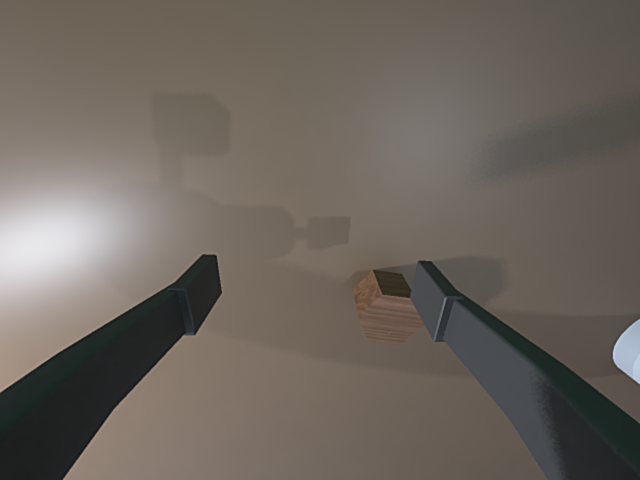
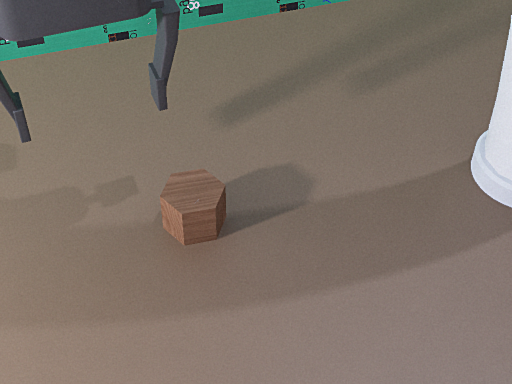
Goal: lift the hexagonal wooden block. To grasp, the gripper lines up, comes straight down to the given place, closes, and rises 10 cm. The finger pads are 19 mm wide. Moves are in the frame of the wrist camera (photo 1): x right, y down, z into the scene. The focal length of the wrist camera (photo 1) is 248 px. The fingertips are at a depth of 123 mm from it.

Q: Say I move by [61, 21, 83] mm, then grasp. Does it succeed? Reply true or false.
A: true

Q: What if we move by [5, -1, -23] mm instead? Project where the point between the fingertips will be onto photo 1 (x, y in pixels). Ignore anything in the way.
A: [327, 283]

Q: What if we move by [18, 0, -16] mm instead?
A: [358, 282]

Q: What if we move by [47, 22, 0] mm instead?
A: [411, 321]

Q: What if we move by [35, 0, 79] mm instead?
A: [360, 262]

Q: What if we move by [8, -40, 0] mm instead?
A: [333, 196]

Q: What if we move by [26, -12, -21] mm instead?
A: [378, 256]

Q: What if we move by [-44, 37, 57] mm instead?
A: [257, 316]

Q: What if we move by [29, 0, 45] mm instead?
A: [360, 267]
